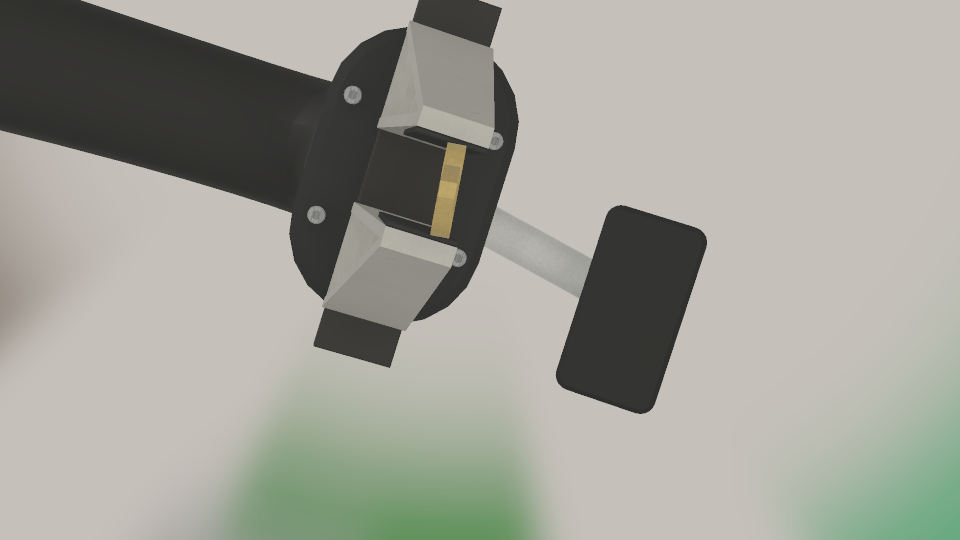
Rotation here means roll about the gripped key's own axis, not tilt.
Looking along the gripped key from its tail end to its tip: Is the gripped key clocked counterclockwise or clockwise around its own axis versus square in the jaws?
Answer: Clockwise
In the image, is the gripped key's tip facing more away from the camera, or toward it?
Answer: Toward
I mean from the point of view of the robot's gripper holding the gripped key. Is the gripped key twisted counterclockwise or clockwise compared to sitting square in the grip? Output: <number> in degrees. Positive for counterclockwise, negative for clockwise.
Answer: -6.5
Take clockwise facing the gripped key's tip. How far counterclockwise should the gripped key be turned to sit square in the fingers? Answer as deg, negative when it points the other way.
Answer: -6.5
